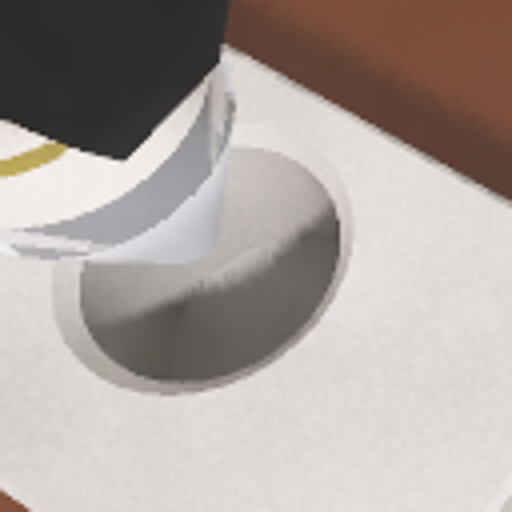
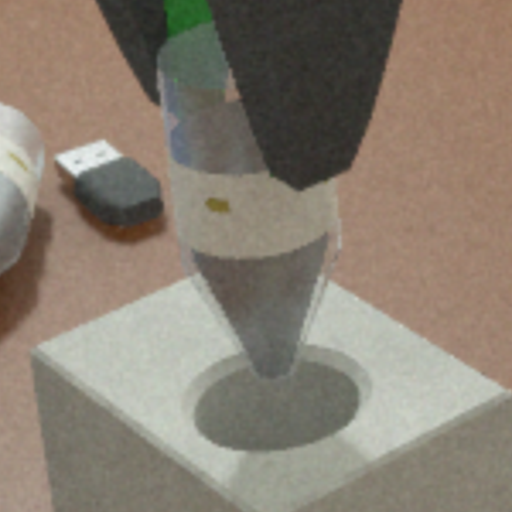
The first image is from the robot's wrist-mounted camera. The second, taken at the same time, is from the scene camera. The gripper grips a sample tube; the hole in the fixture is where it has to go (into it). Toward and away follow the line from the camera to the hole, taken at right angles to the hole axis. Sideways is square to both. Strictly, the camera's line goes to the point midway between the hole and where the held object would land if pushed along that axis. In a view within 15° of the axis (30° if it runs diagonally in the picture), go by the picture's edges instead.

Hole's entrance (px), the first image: (204, 251)
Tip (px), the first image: (187, 235)
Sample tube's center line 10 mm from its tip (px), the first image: (145, 188)
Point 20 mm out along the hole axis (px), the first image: (118, 156)
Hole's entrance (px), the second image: (276, 395)
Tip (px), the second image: (274, 373)
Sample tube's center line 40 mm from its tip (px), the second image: (249, 141)
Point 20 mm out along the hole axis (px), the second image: (263, 283)
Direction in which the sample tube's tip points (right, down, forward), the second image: [0.04, 0.92, 0.39]
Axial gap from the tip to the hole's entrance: 4.0 mm
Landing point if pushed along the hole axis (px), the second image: (276, 395)
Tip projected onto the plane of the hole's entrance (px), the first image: (203, 252)
